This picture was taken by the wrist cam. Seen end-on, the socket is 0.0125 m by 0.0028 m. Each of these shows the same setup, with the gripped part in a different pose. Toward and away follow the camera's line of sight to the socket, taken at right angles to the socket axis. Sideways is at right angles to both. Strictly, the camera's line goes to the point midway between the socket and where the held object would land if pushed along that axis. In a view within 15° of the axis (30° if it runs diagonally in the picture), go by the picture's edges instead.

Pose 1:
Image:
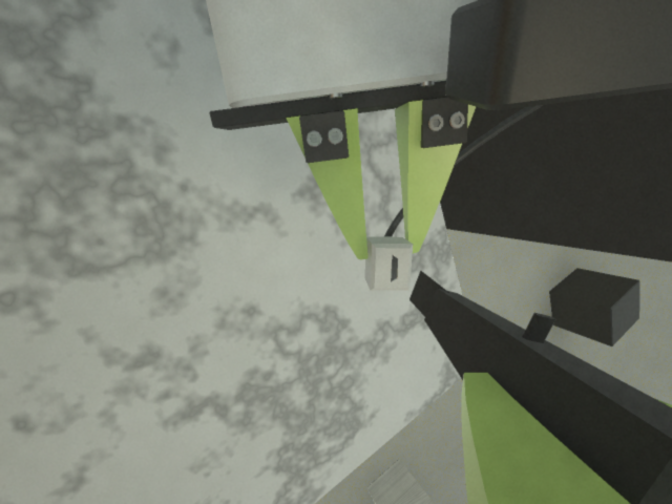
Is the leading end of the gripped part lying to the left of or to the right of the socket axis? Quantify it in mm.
3.4 mm right
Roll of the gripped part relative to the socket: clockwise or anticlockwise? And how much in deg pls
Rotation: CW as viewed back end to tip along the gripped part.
16° clockwise

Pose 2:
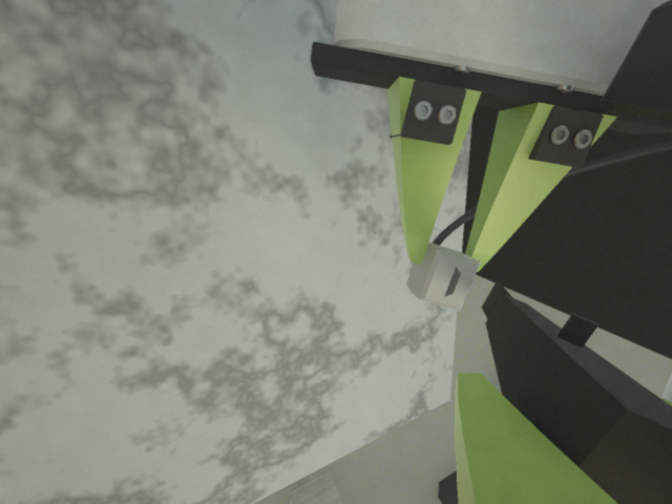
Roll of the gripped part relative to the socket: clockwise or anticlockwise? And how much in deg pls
3° clockwise

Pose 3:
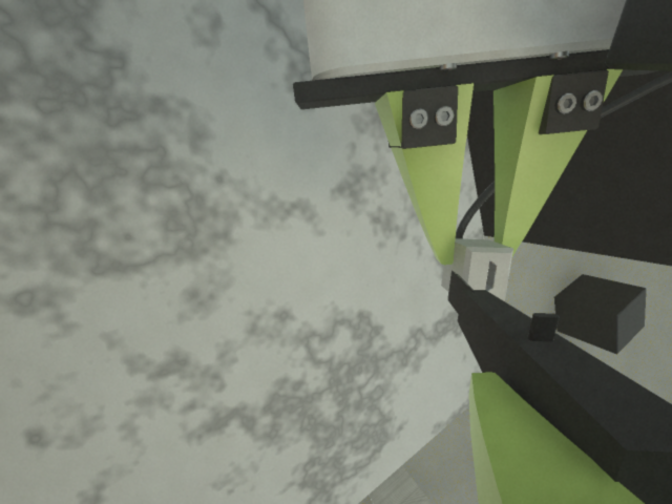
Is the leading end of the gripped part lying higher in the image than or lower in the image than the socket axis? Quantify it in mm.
10.3 mm lower
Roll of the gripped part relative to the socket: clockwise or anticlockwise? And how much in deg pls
1° anticlockwise

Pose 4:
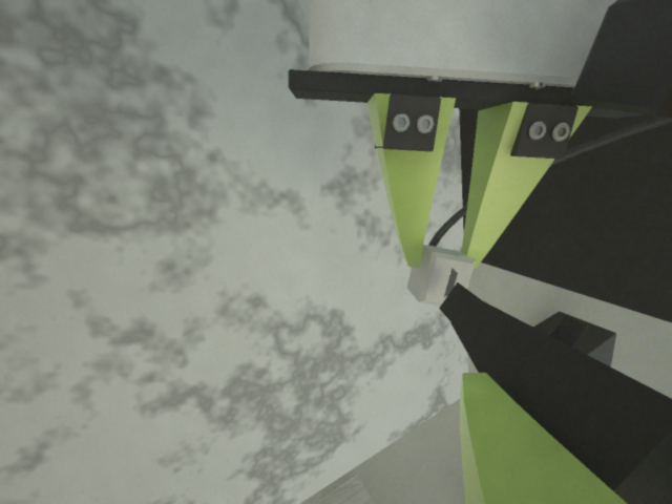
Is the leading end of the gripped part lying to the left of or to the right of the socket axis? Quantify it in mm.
3.1 mm left
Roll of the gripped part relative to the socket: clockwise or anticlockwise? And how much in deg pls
20° clockwise

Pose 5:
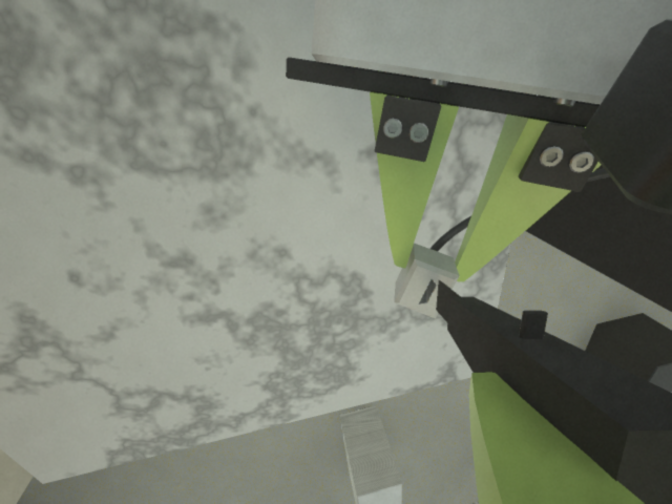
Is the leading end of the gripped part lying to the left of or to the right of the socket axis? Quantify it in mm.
4.3 mm right
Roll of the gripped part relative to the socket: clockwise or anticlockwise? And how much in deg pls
18° anticlockwise
